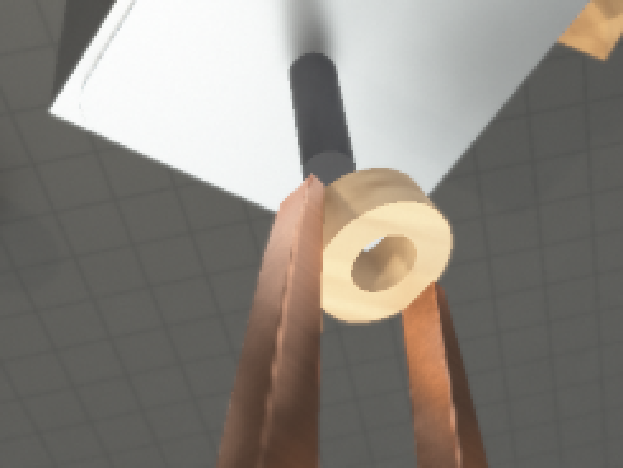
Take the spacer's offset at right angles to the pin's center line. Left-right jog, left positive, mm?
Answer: 2.9 mm
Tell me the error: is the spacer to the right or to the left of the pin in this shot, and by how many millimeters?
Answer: To the right, 2.9 millimeters
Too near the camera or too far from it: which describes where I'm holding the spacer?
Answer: Too near the camera.
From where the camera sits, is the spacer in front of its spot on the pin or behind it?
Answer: in front
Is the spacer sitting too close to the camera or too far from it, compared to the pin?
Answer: Too close
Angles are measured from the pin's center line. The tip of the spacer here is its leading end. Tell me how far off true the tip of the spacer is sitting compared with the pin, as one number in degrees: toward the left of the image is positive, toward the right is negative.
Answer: 17°
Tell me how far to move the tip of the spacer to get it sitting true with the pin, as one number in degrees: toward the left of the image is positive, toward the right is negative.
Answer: -17°
